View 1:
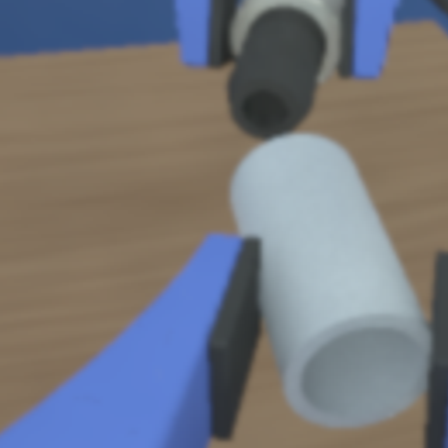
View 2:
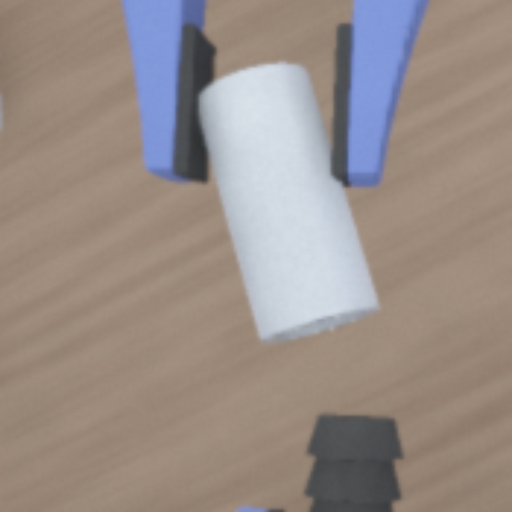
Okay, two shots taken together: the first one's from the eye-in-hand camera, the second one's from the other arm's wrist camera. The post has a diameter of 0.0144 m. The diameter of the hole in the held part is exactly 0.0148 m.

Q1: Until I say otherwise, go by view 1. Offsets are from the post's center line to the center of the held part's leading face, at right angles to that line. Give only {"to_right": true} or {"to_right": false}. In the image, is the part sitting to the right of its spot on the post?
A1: {"to_right": true}
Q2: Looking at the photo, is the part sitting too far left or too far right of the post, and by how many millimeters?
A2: Too far right, 7.3 mm
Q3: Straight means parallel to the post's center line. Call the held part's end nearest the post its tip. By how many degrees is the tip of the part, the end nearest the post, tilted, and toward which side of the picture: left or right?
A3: 19° to the left
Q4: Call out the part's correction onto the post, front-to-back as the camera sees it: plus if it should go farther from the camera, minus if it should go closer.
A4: -3.4 mm
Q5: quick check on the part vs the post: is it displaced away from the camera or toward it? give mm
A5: away from the camera, 3.4 mm
